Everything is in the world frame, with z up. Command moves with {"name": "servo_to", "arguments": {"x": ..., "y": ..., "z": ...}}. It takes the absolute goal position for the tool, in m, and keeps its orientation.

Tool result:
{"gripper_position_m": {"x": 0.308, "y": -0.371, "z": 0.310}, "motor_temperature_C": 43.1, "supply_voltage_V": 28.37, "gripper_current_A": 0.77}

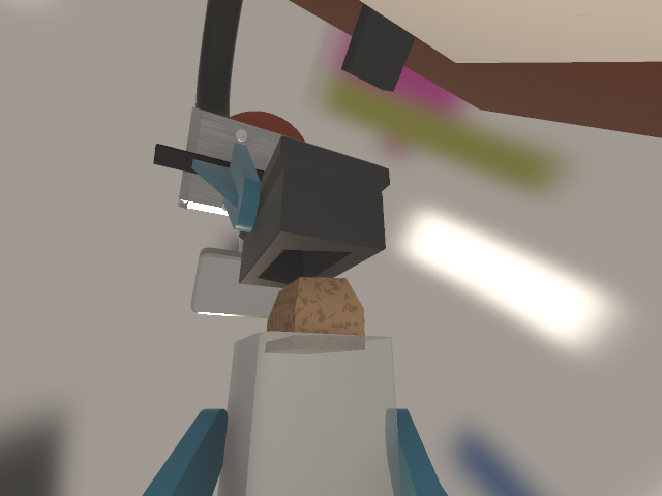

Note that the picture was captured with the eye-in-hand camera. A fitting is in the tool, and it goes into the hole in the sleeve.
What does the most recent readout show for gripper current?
0.77 A
